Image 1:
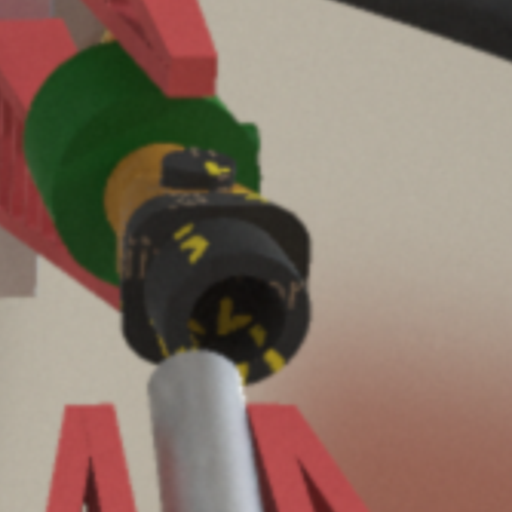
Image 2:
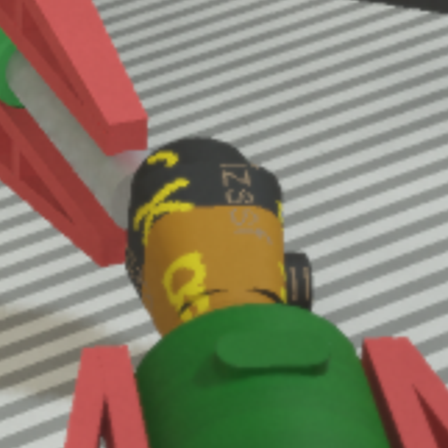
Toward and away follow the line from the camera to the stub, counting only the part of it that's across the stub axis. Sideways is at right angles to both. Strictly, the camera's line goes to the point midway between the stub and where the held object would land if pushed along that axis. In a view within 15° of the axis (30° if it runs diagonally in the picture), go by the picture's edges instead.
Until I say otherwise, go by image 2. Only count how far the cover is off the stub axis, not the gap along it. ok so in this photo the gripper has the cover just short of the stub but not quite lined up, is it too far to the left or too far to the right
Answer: too far to the right

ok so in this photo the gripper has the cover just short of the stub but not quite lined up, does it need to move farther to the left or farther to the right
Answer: farther to the left

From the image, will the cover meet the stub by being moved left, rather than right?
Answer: Yes

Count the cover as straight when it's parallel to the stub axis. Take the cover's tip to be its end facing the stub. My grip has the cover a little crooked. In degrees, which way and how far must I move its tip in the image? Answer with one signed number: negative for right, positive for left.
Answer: 16°

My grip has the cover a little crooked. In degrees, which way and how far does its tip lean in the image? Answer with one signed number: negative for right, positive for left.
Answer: -16°

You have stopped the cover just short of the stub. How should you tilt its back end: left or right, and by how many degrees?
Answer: Right, 16°

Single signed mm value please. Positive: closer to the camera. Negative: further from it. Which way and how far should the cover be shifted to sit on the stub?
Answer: -1.4

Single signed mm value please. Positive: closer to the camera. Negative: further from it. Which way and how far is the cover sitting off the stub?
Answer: 1.4
